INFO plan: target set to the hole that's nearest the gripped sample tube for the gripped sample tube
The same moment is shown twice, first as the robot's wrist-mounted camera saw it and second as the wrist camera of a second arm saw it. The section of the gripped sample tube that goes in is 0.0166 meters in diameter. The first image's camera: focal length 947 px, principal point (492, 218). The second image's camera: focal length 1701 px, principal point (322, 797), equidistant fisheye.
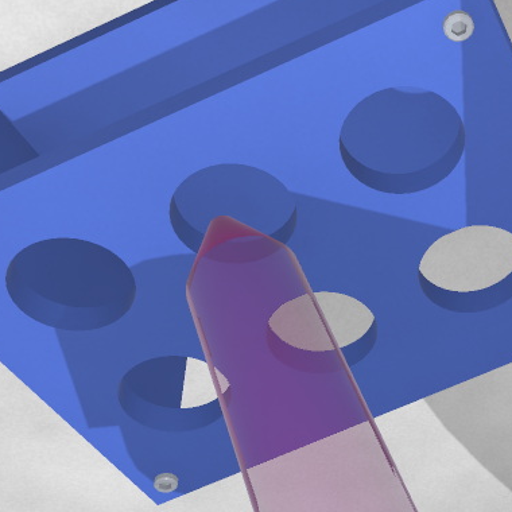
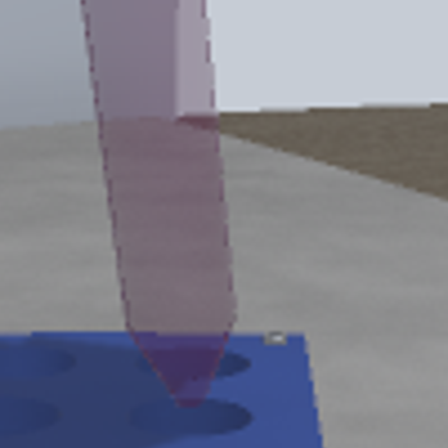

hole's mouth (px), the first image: (234, 215)
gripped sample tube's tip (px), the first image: (222, 226)
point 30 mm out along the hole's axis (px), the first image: (221, 347)
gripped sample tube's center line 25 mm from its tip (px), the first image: (261, 326)
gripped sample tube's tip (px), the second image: (191, 401)
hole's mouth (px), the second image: (189, 416)
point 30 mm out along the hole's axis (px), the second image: (192, 226)
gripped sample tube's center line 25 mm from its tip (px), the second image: (173, 259)
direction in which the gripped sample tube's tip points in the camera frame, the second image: [0.06, 0.70, 0.72]
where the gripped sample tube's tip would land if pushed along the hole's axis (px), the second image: (190, 412)
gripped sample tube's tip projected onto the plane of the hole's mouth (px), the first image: (222, 219)
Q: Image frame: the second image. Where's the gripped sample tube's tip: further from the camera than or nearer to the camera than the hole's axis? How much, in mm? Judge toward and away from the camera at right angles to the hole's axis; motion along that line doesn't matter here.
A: 1.9 mm further
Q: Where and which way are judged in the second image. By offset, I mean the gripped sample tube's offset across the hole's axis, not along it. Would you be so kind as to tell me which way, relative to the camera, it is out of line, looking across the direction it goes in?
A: Away from the camera
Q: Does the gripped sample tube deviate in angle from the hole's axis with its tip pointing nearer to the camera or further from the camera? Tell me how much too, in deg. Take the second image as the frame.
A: 15° further
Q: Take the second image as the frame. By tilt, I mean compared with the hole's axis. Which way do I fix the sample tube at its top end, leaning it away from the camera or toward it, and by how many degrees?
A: Away from the camera, 15°
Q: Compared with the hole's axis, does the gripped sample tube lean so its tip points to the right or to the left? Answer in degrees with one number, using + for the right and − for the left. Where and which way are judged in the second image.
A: +6
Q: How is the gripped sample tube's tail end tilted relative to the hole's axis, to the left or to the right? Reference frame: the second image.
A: left
